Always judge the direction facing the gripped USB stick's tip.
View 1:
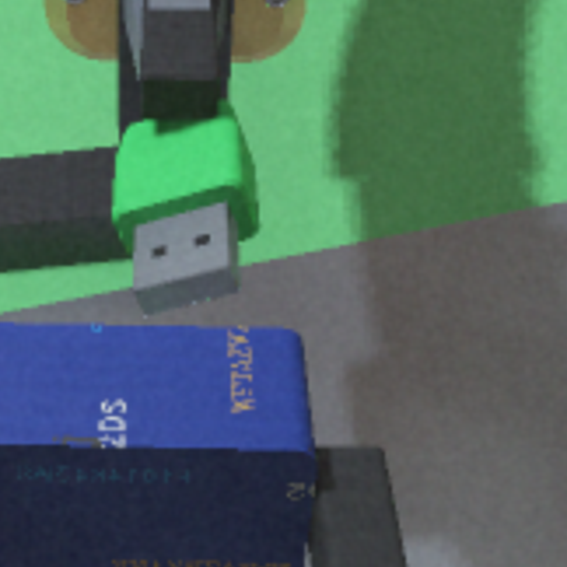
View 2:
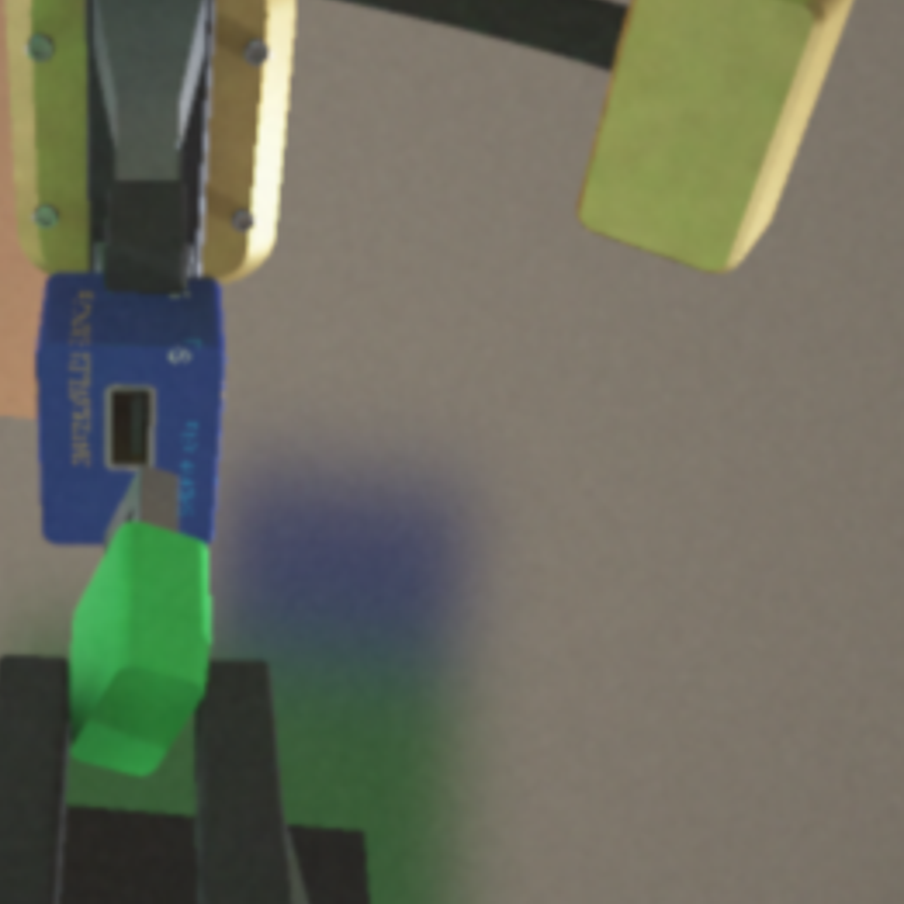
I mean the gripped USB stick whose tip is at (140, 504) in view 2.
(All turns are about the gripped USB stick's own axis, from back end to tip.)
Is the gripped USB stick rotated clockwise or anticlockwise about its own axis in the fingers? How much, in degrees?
Anticlockwise, 21°
